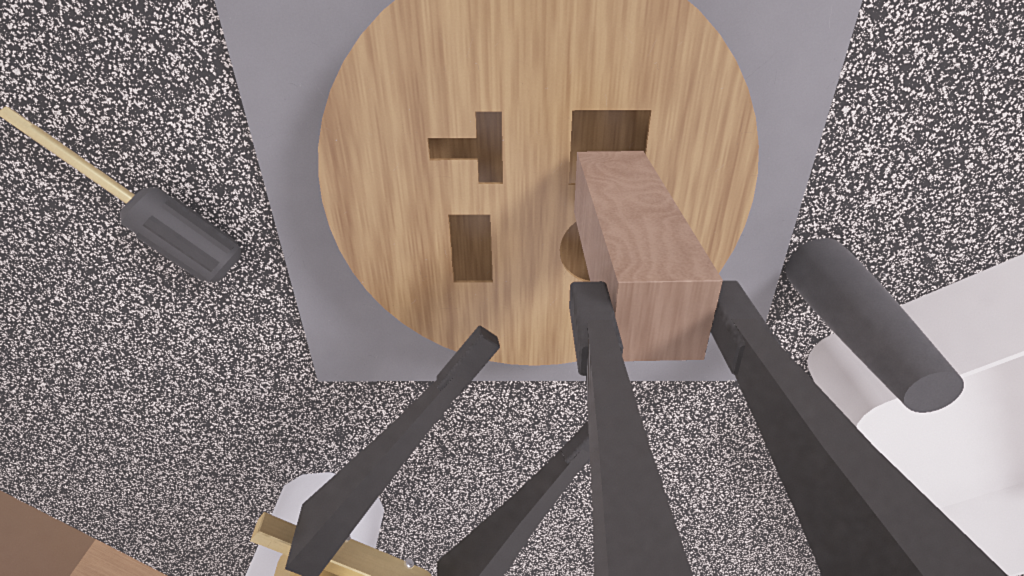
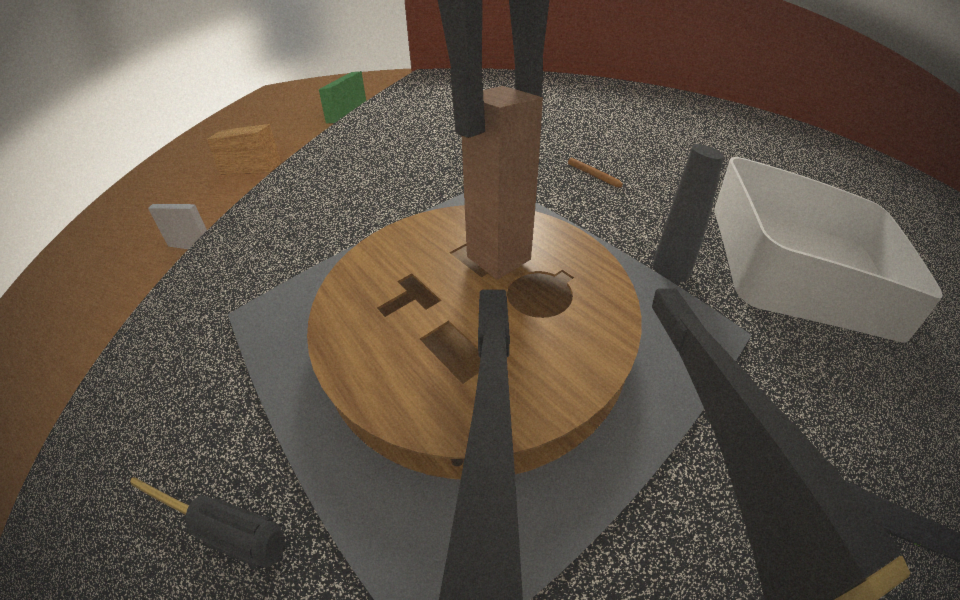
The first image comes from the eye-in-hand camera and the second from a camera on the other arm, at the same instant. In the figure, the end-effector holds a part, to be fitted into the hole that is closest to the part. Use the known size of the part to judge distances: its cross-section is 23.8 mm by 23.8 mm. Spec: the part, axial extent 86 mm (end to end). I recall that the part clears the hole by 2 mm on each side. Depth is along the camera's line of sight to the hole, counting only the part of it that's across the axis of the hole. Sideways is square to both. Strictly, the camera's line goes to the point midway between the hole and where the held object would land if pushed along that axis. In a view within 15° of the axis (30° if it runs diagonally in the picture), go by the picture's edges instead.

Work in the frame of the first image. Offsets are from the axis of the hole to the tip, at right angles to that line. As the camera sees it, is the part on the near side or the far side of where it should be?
the far side
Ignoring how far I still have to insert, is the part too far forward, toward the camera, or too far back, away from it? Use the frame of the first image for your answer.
It's too far back.
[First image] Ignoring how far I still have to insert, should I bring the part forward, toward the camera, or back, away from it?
I should bring it forward.
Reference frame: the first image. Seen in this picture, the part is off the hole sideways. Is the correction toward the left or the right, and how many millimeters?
Toward the right, 4.6 mm
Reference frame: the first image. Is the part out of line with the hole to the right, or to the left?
left
